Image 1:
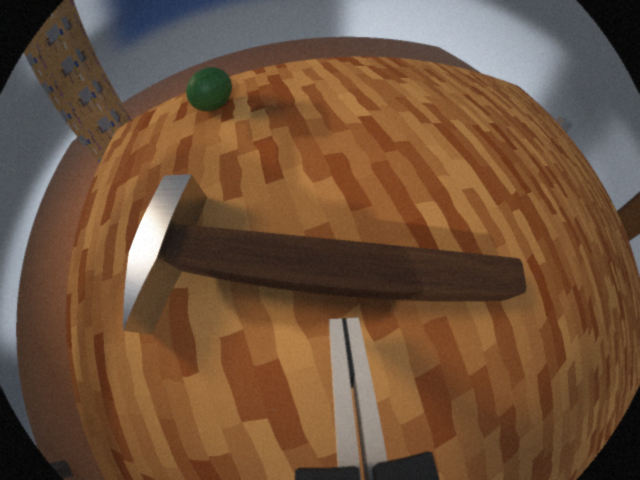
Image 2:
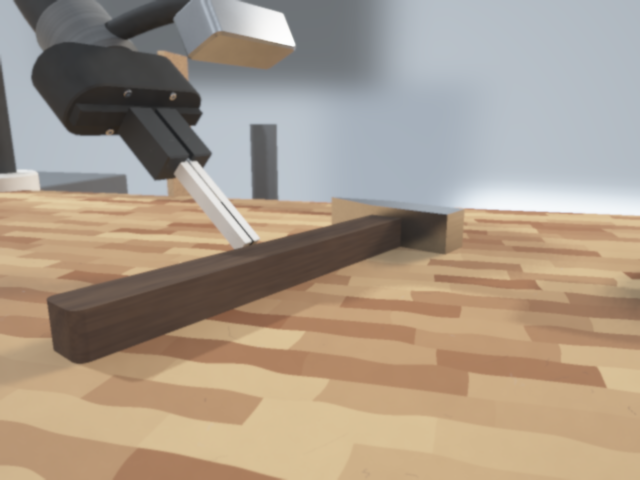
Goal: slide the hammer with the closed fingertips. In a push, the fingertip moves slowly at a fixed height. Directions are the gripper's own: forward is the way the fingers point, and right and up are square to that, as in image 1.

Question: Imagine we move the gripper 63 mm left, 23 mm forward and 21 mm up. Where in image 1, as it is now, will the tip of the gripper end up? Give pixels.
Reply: (220, 264)

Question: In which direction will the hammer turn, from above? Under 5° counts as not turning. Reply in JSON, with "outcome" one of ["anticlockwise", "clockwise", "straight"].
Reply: {"outcome": "anticlockwise"}
